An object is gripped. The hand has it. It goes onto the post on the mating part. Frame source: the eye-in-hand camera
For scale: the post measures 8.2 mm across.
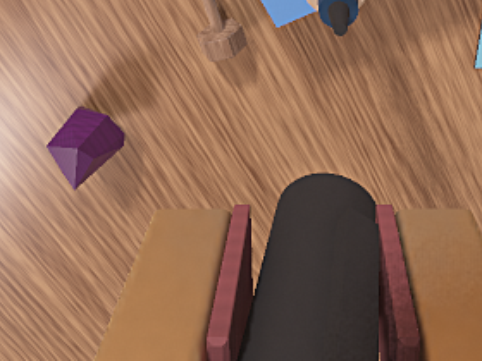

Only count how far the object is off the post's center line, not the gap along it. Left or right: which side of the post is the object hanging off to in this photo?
left
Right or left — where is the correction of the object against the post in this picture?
Right
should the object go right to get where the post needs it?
yes
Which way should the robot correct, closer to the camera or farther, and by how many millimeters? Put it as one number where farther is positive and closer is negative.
-9.5 mm
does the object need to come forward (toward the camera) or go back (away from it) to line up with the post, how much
forward, 9.5 mm
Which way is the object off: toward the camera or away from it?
Away from the camera, 9.5 mm.
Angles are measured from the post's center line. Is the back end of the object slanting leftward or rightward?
It slants leftward.
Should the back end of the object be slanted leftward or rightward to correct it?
It should be slanted rightward.
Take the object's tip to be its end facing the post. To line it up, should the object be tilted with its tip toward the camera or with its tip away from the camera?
Tilt it 6° with its tip toward the camera.
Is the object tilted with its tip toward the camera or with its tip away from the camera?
It's tilted 6° with its tip away from the camera.
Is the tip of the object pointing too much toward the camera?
No
